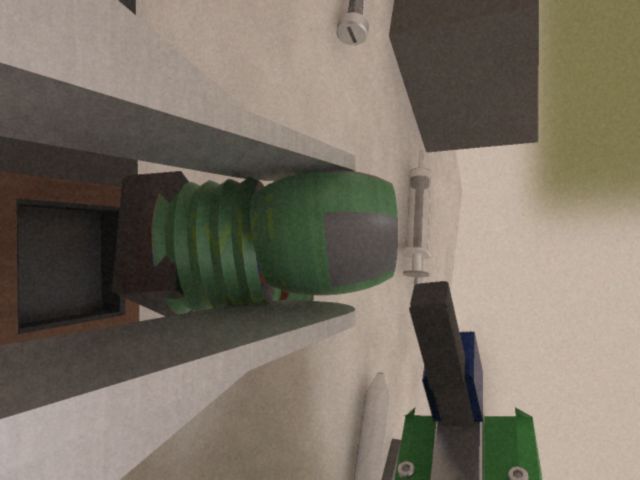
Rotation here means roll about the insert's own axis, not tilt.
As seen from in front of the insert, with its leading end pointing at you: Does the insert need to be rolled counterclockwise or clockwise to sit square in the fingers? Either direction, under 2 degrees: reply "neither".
Clockwise
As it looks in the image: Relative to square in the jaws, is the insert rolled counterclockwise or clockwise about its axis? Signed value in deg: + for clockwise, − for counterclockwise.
+19.1
